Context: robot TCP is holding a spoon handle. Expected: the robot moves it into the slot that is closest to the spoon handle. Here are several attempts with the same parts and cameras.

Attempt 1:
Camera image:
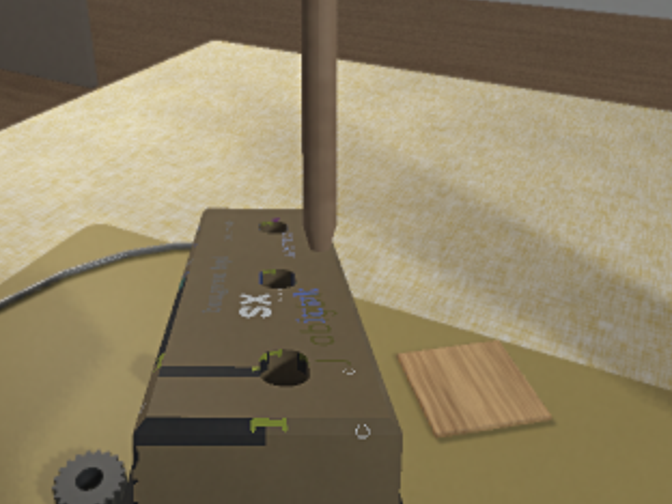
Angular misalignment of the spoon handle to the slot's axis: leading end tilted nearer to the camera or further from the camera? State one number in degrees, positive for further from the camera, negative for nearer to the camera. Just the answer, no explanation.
2
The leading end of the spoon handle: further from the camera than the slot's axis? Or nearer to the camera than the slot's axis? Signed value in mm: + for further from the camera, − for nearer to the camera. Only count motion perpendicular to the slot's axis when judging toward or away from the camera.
0
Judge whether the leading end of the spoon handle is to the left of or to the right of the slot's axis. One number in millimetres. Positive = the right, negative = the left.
5
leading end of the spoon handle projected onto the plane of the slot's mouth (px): (315, 367)
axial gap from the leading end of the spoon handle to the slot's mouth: 20 mm

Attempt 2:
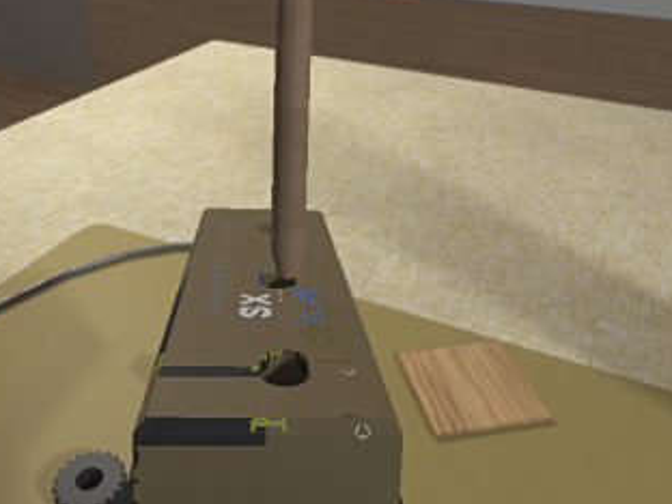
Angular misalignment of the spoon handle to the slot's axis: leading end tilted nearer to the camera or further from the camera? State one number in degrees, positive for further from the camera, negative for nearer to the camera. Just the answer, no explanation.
0
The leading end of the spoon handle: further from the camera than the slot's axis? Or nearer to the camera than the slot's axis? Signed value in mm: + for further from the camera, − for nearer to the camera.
0
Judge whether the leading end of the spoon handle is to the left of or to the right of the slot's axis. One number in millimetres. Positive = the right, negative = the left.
0
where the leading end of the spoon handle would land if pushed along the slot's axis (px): (284, 366)
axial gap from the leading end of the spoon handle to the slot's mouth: 16 mm

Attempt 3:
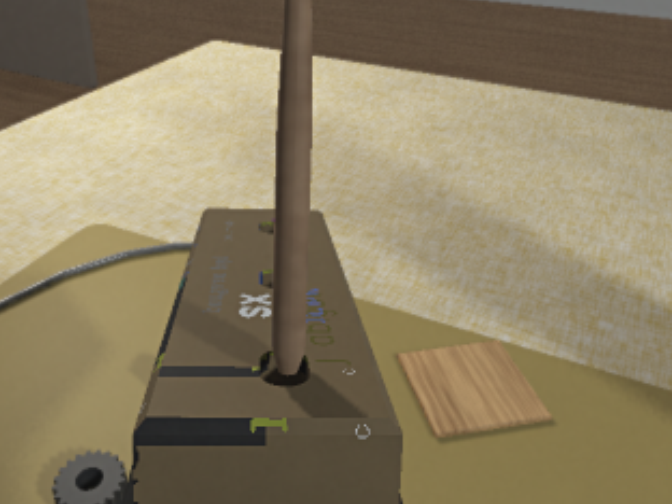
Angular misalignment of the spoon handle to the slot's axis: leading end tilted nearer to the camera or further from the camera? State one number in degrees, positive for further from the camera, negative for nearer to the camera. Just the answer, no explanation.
0
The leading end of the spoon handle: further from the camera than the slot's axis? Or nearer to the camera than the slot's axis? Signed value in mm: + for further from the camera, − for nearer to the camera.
-1
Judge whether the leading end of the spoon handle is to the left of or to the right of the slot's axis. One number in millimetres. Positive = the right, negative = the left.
0
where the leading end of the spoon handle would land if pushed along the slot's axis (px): (287, 370)
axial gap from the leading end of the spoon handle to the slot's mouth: 1 mm

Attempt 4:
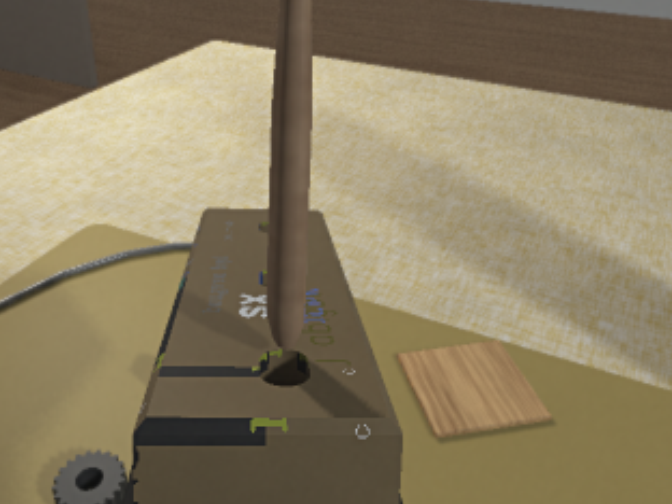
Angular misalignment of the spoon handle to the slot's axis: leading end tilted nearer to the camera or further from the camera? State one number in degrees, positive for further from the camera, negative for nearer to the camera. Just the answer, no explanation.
0
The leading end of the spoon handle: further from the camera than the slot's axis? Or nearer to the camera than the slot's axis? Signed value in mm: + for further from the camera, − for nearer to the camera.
4
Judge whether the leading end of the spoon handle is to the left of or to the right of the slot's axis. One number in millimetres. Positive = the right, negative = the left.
0
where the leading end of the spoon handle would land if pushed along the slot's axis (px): (283, 354)
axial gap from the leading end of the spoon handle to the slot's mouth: 2 mm
